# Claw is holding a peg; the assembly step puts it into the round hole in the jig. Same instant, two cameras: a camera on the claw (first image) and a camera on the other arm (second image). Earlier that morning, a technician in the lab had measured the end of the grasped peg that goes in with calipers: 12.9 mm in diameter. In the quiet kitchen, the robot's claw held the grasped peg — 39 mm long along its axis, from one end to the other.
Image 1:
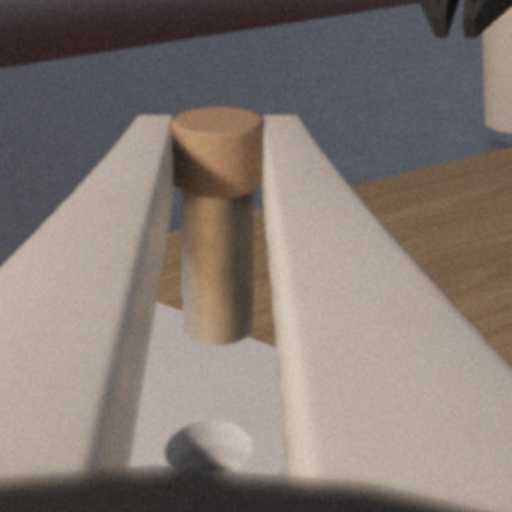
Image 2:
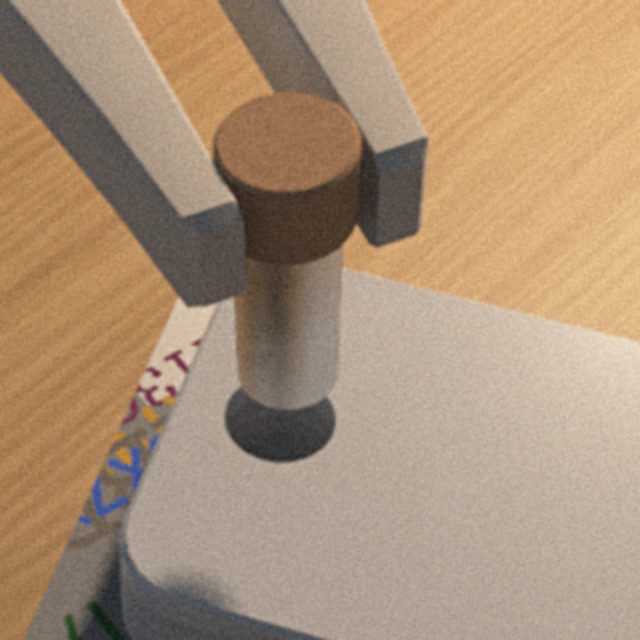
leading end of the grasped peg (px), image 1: (218, 325)
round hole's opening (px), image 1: (208, 448)
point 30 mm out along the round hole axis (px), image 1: (196, 289)
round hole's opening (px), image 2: (279, 418)
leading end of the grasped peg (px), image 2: (288, 369)
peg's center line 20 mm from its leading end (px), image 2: (287, 260)
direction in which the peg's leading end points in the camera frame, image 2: [0.06, 0.53, 0.85]
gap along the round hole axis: 19.3 mm
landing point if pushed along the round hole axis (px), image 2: (279, 461)
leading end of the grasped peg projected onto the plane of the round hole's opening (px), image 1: (225, 422)
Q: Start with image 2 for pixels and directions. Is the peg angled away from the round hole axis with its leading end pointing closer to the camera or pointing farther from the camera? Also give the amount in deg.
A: 1.3 deg farther
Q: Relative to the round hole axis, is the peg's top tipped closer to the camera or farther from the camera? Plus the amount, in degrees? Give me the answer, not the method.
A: 1.3 deg closer
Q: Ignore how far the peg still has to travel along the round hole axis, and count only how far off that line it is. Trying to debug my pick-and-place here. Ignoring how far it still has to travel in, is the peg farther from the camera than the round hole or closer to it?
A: Closer
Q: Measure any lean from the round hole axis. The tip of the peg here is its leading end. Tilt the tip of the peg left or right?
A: Left
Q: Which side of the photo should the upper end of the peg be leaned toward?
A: The right.
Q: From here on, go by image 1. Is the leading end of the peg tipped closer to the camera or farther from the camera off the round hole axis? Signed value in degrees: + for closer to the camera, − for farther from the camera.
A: -0.8
